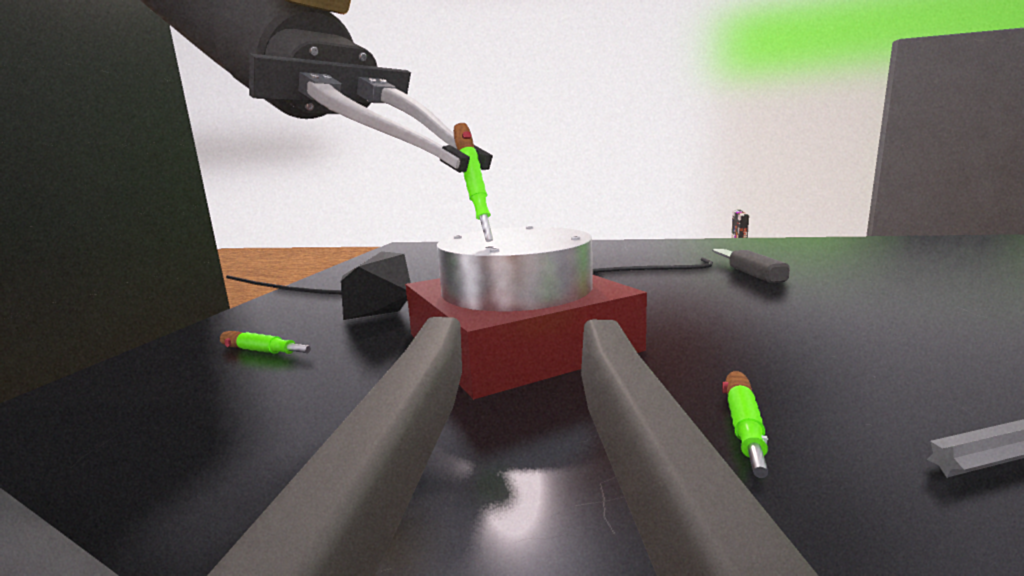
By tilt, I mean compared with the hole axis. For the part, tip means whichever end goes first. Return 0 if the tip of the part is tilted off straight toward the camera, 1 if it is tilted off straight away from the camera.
0
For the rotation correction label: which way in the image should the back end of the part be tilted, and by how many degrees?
Right, 10°
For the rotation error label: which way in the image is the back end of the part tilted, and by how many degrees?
Left, 10°
